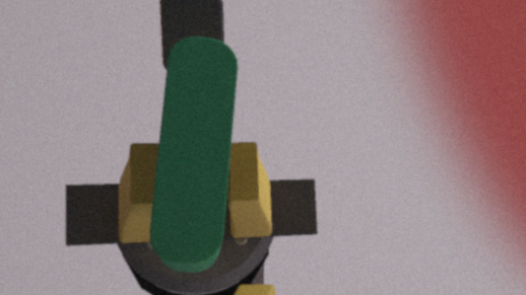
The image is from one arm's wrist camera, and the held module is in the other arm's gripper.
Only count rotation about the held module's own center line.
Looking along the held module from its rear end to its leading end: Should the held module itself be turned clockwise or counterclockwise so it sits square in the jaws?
clockwise
